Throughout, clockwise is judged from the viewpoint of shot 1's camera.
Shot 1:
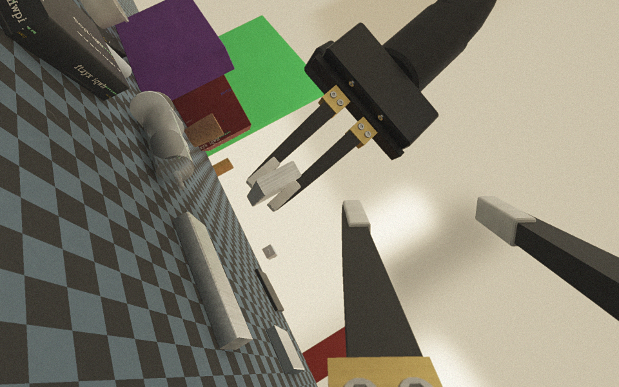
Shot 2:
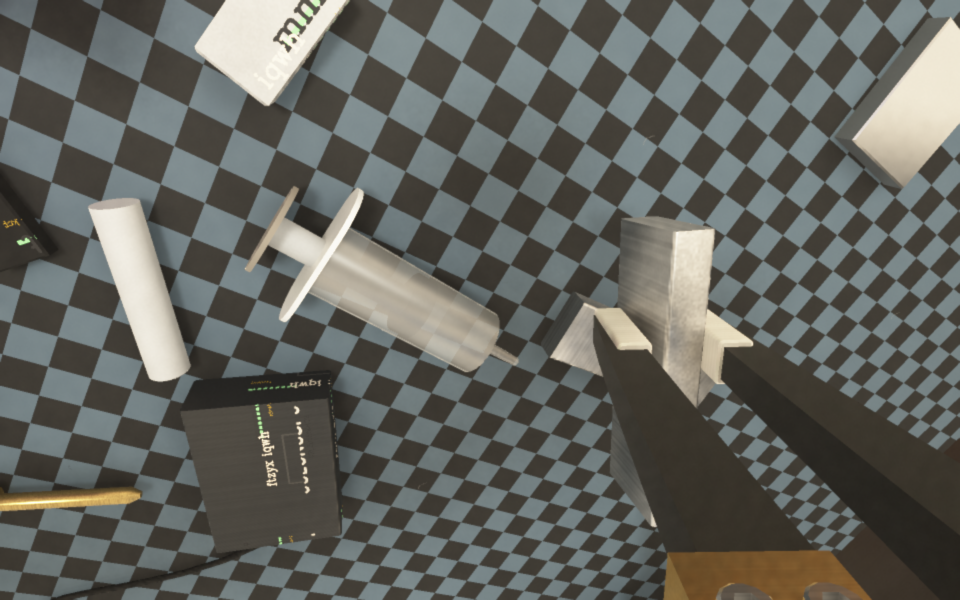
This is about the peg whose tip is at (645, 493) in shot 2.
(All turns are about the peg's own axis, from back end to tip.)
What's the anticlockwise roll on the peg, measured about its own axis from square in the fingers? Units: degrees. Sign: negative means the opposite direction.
-13
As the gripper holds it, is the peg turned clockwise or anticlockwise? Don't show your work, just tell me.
clockwise
